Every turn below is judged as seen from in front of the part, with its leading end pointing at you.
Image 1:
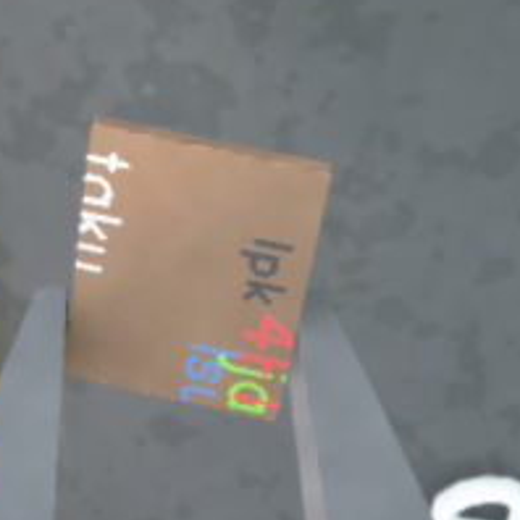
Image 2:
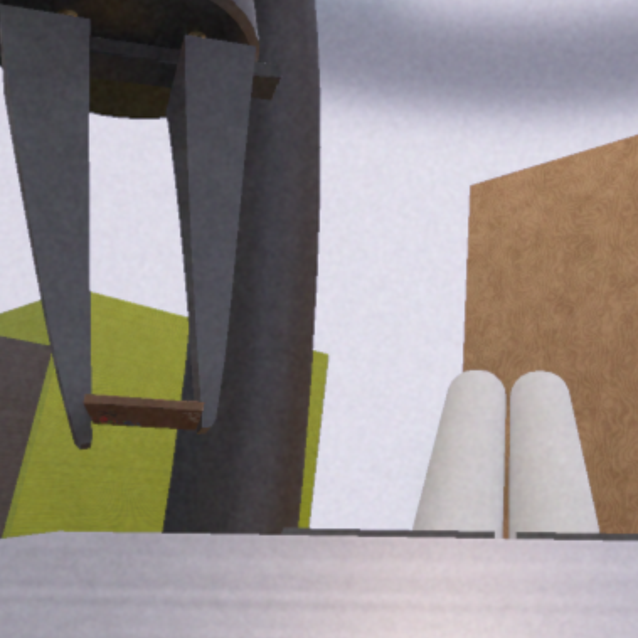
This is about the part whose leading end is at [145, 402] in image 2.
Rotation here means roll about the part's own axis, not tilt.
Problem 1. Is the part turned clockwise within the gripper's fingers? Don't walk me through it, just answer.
yes
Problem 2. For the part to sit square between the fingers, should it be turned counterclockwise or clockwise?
counterclockwise
